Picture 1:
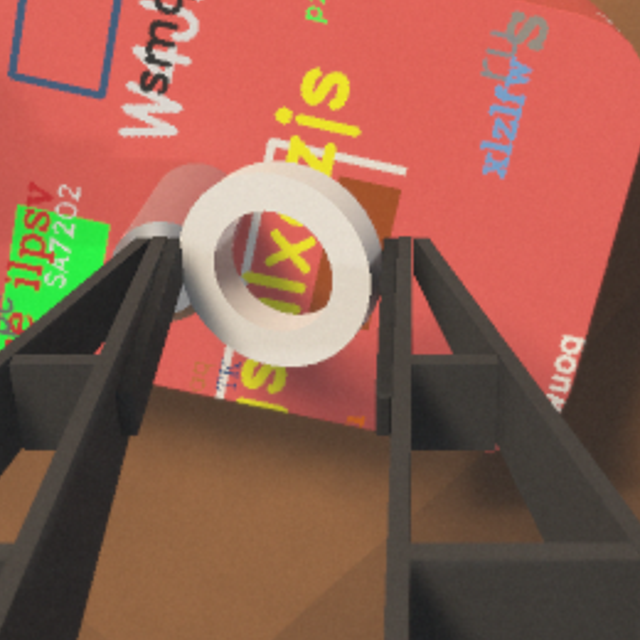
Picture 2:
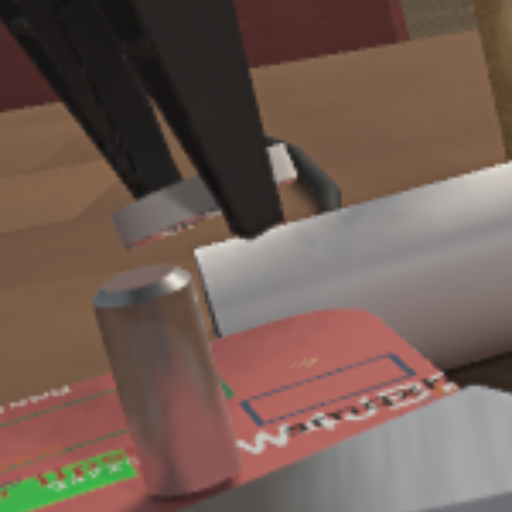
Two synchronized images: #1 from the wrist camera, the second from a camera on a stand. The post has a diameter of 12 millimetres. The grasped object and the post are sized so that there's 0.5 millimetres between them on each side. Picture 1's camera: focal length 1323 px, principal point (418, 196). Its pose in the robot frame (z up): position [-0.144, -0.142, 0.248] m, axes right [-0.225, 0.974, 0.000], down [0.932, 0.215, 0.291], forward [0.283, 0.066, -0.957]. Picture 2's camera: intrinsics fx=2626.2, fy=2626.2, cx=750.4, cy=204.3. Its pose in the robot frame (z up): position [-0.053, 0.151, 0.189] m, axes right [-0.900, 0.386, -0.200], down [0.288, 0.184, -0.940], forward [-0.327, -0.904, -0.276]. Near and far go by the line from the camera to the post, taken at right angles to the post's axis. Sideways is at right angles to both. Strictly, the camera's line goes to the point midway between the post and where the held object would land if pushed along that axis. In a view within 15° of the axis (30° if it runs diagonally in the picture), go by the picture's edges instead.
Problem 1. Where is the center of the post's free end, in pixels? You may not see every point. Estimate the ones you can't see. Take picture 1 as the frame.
(161, 276)

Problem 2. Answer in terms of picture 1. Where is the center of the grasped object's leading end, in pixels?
(289, 256)

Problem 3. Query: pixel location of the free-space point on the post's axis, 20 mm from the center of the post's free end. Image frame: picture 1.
(123, 348)

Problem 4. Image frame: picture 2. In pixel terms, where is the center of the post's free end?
(138, 277)

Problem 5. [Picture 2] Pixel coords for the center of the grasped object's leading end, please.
(212, 214)

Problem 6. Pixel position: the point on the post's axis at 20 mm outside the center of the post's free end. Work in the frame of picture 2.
(92, 118)

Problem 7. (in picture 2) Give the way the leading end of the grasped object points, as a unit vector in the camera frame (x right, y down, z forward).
[0.39, 0.92, 0.04]

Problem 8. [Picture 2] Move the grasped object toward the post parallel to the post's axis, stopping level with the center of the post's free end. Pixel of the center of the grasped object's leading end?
(230, 280)

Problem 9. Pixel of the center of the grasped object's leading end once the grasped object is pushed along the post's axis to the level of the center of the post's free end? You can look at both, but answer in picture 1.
(295, 232)

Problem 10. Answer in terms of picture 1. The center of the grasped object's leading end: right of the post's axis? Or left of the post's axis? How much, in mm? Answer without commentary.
right, 12 mm

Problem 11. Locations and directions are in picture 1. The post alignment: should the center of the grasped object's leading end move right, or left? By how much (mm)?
left, 12 mm

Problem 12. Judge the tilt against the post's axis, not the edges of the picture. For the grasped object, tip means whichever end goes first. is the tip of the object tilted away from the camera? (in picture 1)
no

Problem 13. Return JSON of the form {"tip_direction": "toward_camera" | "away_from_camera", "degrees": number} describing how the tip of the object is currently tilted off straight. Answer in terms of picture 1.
{"tip_direction": "toward_camera", "degrees": 9}

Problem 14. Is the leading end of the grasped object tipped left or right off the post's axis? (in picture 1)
right

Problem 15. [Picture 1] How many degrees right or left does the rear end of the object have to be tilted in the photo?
15° right.

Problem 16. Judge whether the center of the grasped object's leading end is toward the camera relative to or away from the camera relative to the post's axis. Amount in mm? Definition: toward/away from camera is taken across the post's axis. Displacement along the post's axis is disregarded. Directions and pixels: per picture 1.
toward, 11 mm
